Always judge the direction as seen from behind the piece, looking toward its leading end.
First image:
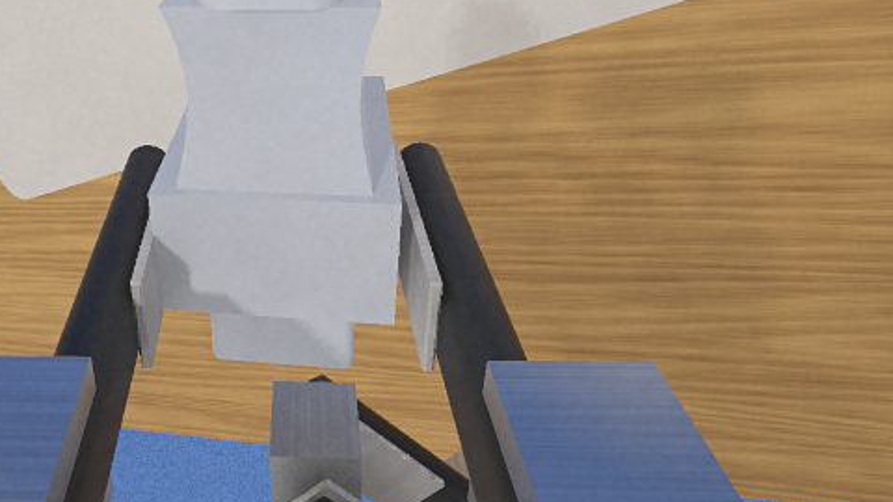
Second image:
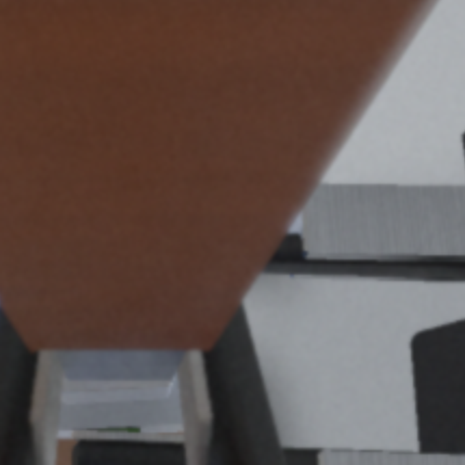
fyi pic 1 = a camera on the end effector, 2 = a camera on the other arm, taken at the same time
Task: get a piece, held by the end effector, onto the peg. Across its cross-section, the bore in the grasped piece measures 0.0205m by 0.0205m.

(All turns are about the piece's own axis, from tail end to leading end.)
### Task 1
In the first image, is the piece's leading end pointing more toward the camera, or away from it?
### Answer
Away

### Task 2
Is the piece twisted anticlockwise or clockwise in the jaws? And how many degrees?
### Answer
Clockwise, 5°

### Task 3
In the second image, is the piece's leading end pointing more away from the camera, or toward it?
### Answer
Toward

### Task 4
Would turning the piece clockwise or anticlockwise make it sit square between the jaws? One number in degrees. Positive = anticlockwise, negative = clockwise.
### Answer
5
